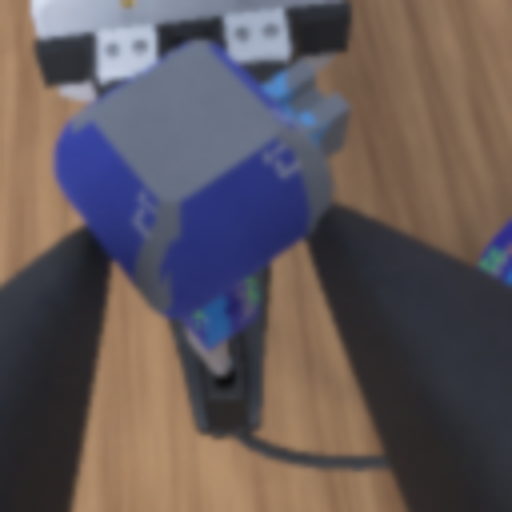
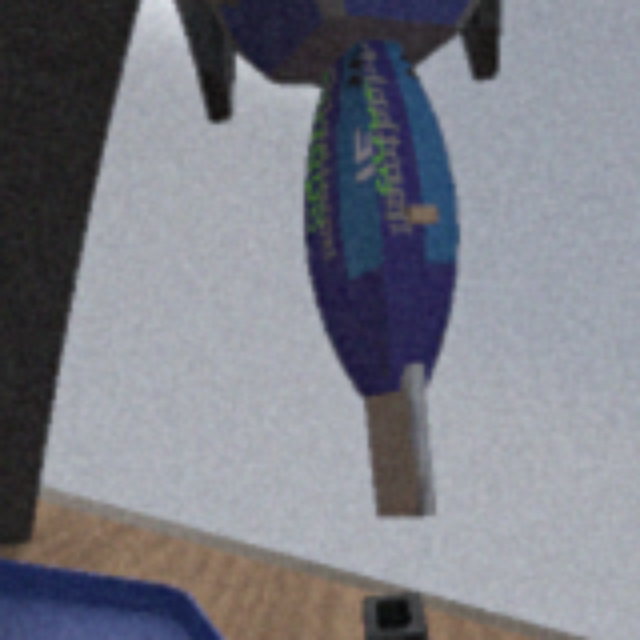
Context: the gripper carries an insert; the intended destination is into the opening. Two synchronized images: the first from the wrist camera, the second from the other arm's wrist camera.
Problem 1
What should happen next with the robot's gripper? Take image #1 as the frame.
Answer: Tilt the insert's back end 9° away from the camera, pivoting on its tip. Turn it 32° clockwise, as seen from its back end. Shift the insert 3 mm right and 4 mm away from the camera. Then guide it straight in.
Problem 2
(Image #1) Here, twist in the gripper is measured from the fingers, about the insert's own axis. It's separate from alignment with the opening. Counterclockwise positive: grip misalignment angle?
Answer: +31°
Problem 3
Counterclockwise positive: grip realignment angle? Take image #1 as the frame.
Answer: -31°
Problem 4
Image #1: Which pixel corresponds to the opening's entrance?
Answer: [222, 361]
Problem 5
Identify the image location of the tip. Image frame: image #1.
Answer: [208, 351]
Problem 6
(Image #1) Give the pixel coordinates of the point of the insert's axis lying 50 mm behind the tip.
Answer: [197, 251]
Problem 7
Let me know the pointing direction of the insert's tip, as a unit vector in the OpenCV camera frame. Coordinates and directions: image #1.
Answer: [0.14, 0.44, 0.89]
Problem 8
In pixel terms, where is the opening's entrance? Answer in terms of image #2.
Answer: [393, 612]
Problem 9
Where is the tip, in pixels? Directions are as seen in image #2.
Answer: [405, 515]
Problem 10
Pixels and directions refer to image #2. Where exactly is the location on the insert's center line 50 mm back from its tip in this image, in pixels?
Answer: [367, 127]
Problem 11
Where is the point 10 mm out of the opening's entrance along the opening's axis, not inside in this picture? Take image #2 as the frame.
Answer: [387, 547]
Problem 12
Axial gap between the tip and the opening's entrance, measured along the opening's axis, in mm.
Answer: 13 mm
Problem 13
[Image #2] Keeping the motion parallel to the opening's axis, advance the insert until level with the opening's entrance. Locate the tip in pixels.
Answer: [412, 601]
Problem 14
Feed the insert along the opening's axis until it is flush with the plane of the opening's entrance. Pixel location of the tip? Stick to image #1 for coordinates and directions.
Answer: [211, 379]
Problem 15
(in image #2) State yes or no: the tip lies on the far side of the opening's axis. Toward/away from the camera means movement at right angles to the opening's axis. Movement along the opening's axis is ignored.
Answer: yes
